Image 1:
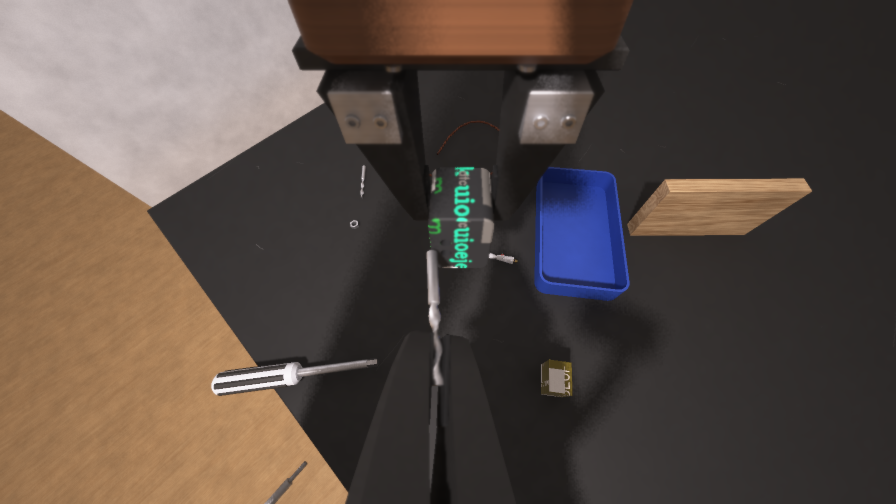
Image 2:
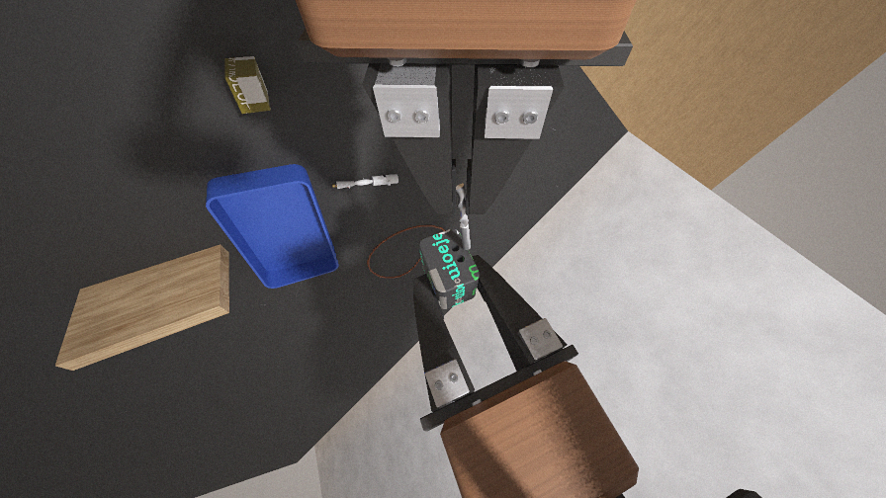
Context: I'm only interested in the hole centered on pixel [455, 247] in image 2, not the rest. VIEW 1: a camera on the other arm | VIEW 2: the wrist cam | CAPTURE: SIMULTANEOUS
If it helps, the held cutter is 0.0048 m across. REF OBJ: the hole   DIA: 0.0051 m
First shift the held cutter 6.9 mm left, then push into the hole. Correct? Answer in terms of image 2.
No. Tilt the held cutter's back end 5.6 deg right, pivoting on its leading end. Then make that move, and push it straight in.
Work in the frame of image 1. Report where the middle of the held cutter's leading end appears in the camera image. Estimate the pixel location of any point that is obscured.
[431, 251]
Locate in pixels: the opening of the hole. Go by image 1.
[446, 252]
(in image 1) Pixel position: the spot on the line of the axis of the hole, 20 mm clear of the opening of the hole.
[444, 292]
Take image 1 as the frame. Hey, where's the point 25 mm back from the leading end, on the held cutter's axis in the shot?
[434, 304]
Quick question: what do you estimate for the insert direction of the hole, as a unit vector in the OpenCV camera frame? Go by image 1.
[0.00, -0.82, 0.57]
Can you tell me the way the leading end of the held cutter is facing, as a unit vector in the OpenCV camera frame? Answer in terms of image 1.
[-0.09, -0.84, 0.53]
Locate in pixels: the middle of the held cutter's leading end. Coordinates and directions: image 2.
[466, 247]
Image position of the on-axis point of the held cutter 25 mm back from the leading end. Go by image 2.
[463, 224]
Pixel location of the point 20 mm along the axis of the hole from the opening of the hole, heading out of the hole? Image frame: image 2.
[455, 230]
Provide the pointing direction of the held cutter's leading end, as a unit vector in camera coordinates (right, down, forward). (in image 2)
[0.09, 0.51, 0.85]
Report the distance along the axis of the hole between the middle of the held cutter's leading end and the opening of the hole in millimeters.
1.4 mm
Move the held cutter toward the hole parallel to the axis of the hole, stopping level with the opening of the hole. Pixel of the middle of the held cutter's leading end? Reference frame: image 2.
[466, 248]
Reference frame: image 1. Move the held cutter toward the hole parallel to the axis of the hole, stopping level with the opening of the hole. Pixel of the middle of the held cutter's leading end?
[432, 249]
